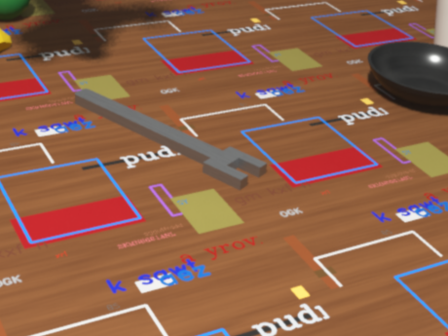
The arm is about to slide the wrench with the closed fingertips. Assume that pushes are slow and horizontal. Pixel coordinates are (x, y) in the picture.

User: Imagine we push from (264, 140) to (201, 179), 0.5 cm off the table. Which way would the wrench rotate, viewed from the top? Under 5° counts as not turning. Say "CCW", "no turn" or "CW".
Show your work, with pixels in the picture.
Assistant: In the picture, it goes mostly left.
The center of mass is at (168, 136).
The push's line passes below the center of mass.
Pushing left, below the center of mass, turns it clockwise.
Answer: CW
